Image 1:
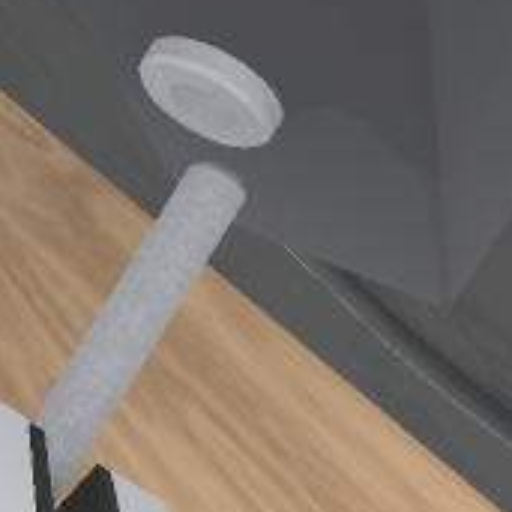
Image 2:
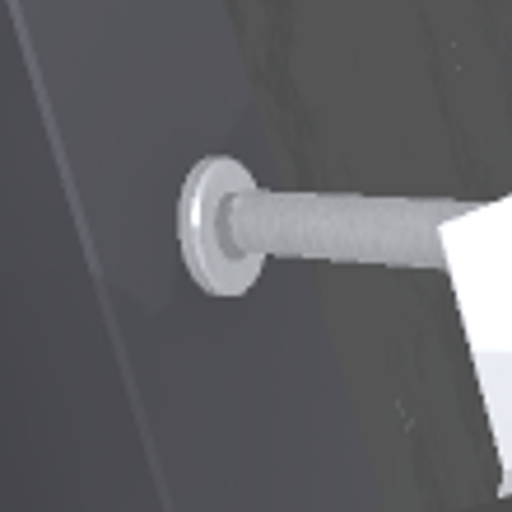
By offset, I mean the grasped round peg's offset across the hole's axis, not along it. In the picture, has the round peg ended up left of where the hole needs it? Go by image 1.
No
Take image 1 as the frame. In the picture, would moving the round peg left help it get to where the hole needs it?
Yes
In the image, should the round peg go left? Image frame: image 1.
Yes
